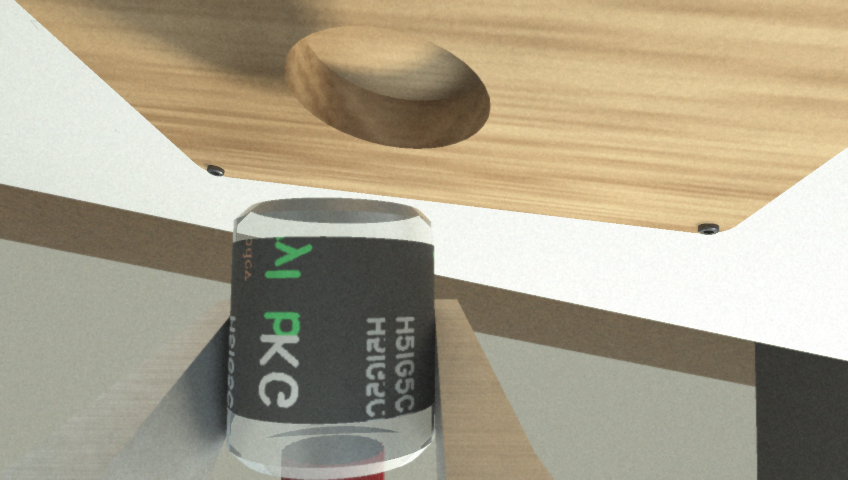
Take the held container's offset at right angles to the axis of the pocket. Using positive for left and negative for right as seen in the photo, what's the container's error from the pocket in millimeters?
+3.9 mm
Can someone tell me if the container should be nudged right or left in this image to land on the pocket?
It should be nudged right.
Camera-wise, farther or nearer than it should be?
Farther
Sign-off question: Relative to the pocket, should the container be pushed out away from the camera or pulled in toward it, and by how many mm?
In toward the camera, 1.9 mm
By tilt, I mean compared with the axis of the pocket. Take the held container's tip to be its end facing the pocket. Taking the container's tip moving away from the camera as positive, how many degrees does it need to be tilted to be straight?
10°
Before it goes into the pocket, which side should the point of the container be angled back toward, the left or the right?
It should be angled back toward the right.
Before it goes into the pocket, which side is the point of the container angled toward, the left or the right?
It's angled toward the left.
